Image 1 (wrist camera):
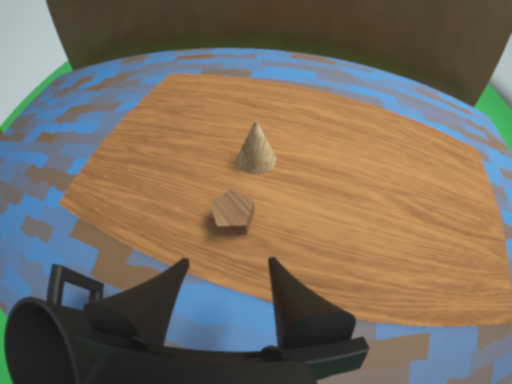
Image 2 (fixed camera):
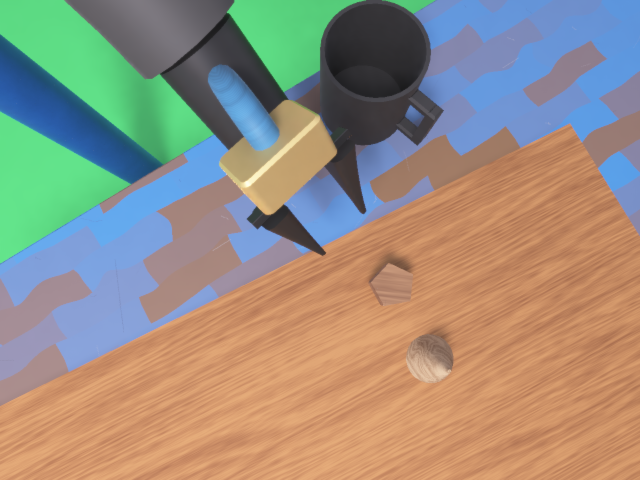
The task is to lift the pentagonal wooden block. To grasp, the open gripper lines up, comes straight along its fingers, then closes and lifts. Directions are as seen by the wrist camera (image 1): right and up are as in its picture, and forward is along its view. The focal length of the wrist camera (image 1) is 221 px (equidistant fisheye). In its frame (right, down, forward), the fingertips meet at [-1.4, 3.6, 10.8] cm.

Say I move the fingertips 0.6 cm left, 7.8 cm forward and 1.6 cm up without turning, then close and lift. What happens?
It's held firmly, and lifts cleanly.

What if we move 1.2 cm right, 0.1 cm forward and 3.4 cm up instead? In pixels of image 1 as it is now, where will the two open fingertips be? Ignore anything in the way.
[210, 198] and [292, 195]

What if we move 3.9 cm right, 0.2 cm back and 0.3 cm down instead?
[264, 271] and [341, 265]

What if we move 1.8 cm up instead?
[187, 228] and [268, 226]

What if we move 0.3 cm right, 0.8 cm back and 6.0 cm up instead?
[188, 144] and [274, 140]

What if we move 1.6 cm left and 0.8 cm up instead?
[160, 246] and [236, 247]

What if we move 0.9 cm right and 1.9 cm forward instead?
[212, 253] and [281, 251]

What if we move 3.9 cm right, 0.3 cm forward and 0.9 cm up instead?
[265, 245] and [340, 239]

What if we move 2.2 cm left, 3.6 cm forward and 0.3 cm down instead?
[174, 248] and [232, 248]
